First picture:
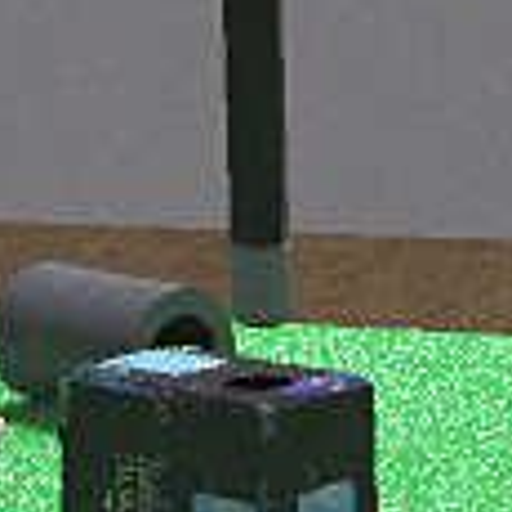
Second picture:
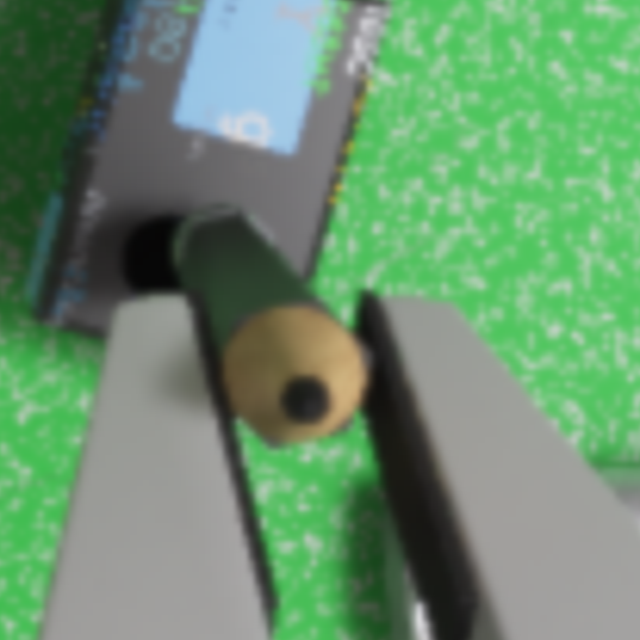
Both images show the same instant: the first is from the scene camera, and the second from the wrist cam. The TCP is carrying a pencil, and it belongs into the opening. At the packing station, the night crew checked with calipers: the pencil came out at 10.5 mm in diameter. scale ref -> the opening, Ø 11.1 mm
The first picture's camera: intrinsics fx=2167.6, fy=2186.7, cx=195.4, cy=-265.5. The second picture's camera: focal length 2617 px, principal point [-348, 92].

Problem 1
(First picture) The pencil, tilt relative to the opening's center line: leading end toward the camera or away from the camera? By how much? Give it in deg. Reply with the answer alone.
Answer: away, 5°

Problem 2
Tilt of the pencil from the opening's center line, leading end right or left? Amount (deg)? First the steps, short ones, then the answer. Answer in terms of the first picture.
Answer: Leading end at [262, 321]
50 mm back along its center line: [253, 20]
If it were straight, that would be at [254, 18]
The difference has a component of 1.9 px left
At about 5.92 px/mm, that's 1.9 / 5.92 = 0.3 mm
Its back end leans asin(0.3 / 50) = 0° that way
=> 0°

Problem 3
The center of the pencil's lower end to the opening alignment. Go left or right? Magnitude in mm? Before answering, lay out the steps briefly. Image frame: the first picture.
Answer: Leading end at [262, 321], opening at [260, 382]
Gap along the axis ≈ 9.0 mm
Pushed straight in, it lands at [264, 376]
Its miss has a component of 3.7 px right
Scale that way ≈ 6.02 px/mm
Offset = 3.7 / 6.02 = 0.6 mm
=> left, 0.6 mm

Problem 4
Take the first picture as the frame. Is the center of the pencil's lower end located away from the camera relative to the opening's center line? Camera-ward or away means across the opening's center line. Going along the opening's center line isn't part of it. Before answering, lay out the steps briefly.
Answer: Leading end at [262, 321], opening at [260, 382]
Gap along the axis ≈ 9.0 mm
Pushed straight in, it lands at [264, 376]
Its miss has a component of 6.4 px away from the camera
Scale that way ≈ 1.27 px/mm
Offset = 6.4 / 1.27 = 5.0 mm
=> yes

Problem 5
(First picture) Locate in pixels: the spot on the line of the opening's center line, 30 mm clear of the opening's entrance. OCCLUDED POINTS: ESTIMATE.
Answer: [255, 196]

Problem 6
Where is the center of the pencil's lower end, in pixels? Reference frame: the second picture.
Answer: [222, 250]

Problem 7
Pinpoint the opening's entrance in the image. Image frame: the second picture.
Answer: [170, 262]

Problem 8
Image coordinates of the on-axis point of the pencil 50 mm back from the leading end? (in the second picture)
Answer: [243, 288]

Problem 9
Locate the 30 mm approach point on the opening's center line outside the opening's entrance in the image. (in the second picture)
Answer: [198, 275]

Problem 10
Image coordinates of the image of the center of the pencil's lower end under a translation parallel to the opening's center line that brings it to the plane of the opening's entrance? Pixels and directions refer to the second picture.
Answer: [213, 247]
